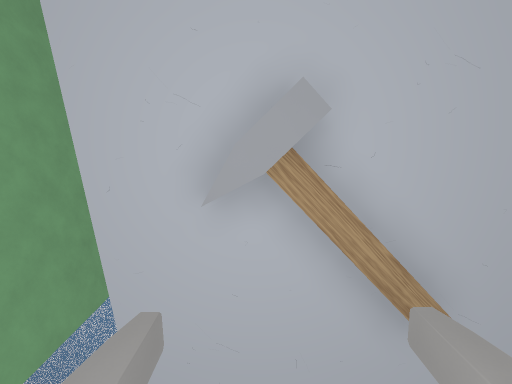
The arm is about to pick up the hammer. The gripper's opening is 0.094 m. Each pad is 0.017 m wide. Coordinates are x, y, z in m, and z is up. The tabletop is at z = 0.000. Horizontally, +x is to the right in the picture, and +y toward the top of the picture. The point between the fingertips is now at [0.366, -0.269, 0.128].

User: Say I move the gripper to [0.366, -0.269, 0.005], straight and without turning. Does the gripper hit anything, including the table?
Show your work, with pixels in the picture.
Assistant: Path of the gripper's tip: [285, 327] to [269, 230]
Height above the table: 0.128 m to 0.005 m
After 0.106 m, a finger hits the hammer at [332, 227].
Answer: Yes

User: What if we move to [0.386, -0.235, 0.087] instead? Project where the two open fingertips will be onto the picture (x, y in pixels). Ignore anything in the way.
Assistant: [224, 217] and [408, 213]

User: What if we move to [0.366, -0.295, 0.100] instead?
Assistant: [184, 339] and [372, 335]
